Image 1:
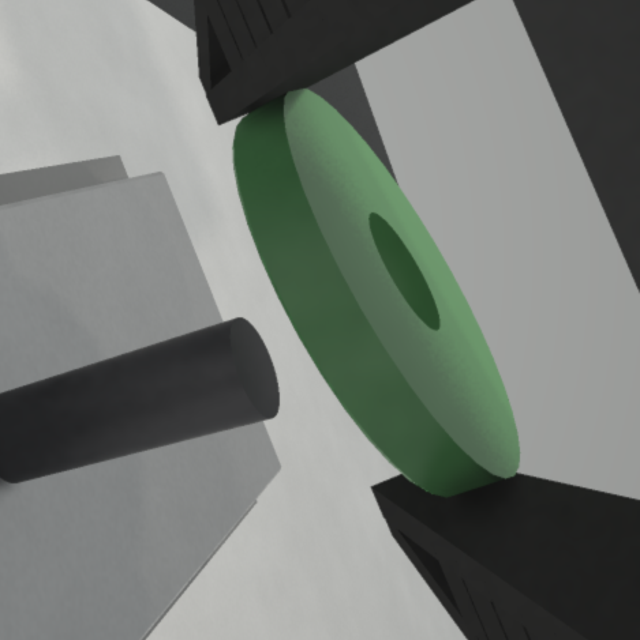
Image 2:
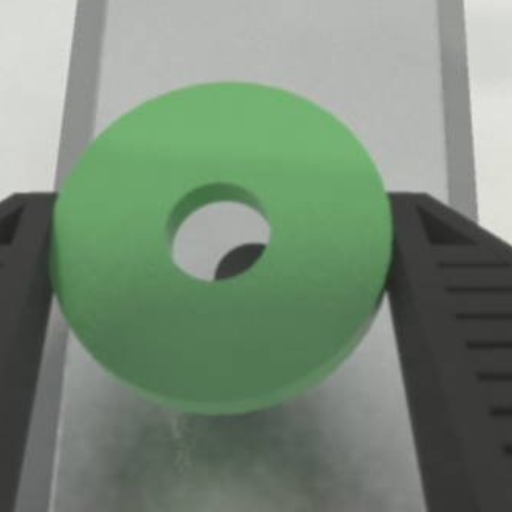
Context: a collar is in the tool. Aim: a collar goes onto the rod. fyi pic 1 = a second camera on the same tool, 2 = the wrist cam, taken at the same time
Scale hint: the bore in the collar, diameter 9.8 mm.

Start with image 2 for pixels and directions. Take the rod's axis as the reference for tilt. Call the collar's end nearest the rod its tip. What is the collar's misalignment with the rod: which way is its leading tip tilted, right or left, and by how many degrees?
Right, 7.6 degrees

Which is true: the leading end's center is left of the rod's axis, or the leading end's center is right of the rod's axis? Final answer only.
Left

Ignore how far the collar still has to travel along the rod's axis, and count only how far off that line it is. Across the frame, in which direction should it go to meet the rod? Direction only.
right
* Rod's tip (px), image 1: (255, 367)
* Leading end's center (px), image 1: (350, 295)
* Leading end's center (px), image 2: (223, 248)
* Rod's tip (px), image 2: (255, 281)
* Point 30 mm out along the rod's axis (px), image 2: (265, 148)
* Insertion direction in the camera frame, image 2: [0.00, 0.48, 0.88]
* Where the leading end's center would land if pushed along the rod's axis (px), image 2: (223, 282)
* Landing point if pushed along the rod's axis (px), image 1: (239, 329)

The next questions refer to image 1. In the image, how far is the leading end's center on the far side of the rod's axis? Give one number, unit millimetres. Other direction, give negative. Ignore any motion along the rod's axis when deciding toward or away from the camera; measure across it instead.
-0.6

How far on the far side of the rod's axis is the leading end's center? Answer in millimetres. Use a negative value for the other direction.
-0.6
